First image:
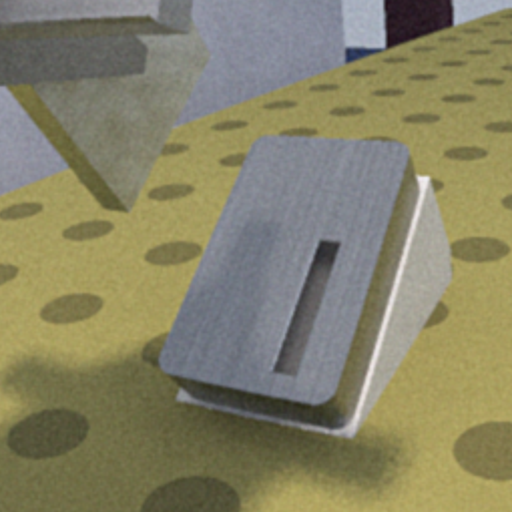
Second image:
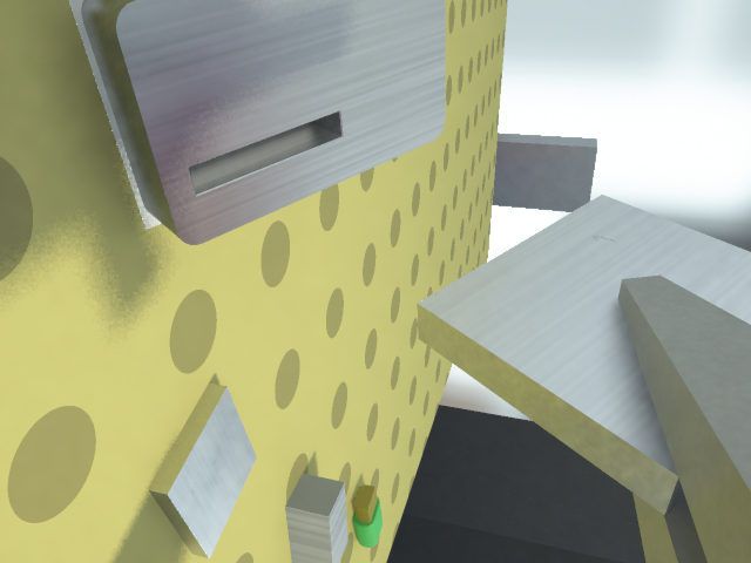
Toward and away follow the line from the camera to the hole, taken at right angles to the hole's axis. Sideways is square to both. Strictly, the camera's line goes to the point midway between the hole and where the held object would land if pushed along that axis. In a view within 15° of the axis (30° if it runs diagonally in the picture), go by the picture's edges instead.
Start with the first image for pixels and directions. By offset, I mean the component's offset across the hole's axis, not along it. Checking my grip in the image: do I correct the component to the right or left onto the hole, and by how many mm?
Right, 7.0 mm
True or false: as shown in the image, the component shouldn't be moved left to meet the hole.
True
